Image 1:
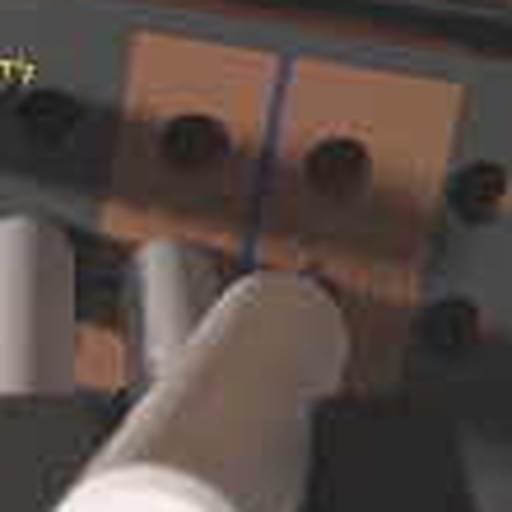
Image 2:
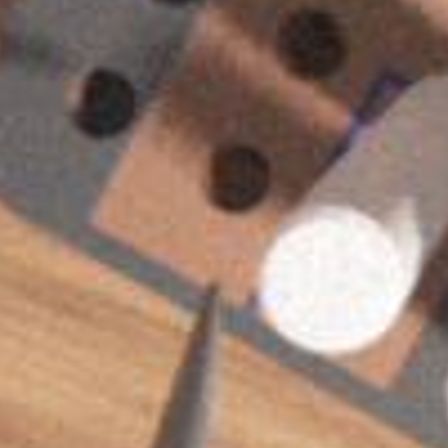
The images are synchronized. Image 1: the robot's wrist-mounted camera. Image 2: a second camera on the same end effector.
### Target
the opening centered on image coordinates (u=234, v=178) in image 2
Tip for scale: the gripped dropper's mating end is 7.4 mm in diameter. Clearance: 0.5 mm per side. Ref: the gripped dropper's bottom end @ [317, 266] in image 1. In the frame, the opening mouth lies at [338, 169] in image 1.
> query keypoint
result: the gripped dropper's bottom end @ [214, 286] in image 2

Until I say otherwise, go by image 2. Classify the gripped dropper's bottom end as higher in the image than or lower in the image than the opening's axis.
lower
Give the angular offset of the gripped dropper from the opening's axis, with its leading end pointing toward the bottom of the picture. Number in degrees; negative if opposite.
-17
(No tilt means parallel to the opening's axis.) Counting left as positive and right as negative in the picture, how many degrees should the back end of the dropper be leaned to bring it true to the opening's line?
5°
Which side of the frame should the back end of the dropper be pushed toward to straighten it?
Left
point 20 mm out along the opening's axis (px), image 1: [361, 231]
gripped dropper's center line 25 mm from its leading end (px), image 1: [298, 302]
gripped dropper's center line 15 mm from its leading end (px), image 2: [196, 369]
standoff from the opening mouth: 35 mm
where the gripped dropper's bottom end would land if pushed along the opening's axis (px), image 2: [283, 213]
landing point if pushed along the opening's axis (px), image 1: [283, 155]
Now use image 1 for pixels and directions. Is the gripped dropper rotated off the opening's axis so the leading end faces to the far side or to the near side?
far side
